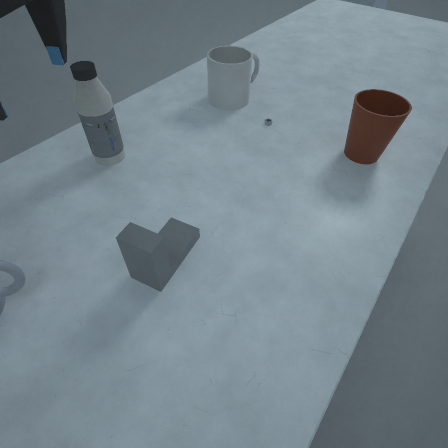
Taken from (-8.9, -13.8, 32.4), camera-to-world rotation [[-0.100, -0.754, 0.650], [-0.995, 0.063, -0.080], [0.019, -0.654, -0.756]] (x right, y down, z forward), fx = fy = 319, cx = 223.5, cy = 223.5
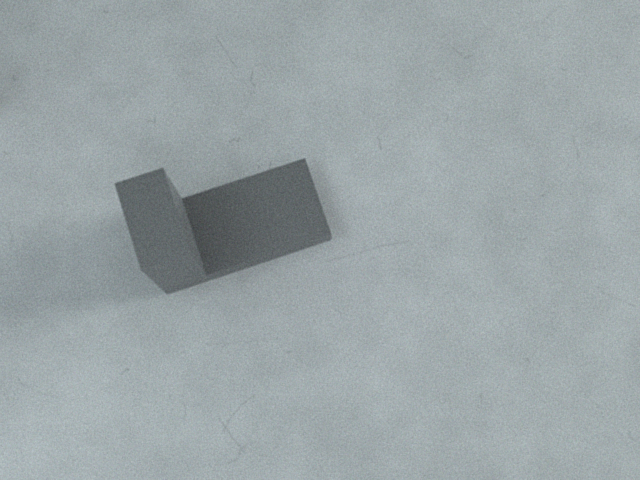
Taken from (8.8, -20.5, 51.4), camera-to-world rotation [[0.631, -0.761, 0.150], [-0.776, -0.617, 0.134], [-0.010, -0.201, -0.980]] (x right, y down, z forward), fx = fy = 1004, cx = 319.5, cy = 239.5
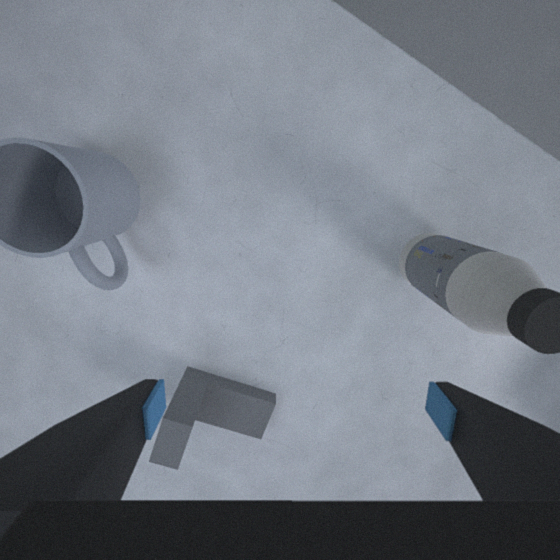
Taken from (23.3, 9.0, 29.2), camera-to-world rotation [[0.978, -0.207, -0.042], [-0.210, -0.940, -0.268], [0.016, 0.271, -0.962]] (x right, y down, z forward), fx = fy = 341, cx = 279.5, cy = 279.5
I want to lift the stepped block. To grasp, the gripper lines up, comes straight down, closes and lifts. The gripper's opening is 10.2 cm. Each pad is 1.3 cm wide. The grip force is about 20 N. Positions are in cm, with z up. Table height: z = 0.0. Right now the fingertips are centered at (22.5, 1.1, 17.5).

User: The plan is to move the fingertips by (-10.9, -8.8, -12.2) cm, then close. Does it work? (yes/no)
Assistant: yes

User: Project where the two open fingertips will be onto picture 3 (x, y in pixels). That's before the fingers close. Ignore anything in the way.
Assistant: (115, 422) and (241, 423)
